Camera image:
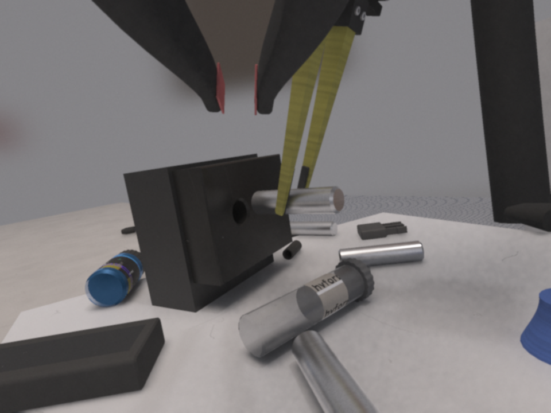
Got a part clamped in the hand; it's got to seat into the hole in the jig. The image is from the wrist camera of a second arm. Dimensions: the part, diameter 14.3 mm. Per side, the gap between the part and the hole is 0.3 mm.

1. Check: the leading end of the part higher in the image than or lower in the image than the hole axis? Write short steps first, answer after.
Tip at (257, 202), hole at (241, 212)
Gap along the axis ≈ 11.4 mm
Pushed straight in, it lands at (243, 203)
Its miss has a component of 8.5 px toward the top of the picture
Scale that way ≈ 1.58 px/mm
Offset = 8.5 / 1.58 = 5.4 mm
So: higher
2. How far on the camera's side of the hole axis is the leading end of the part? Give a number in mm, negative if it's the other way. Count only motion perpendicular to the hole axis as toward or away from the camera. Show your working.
Tip at (257, 202), hole at (241, 212)
Gap along the axis ≈ 11.4 mm
Pushed straight in, it lands at (243, 203)
Its miss has a component of 2.1 px further from the camera
Scale that way ≈ 0.98 px/mm
Offset = 2.1 / 0.98 = 2.1 mm
So: -2.1
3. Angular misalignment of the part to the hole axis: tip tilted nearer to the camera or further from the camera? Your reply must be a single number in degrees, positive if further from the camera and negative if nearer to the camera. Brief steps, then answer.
If it were straight, the part would be seen about 55° from end-on
It's seen about 47° from end-on
Its back end leans 55 - 47 = 8° nearer to the camera, so its tip points further from the camera
So: 8
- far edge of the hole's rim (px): (248, 211)
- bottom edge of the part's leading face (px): (258, 212)
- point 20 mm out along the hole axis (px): (267, 211)
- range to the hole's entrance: 22.0 cm
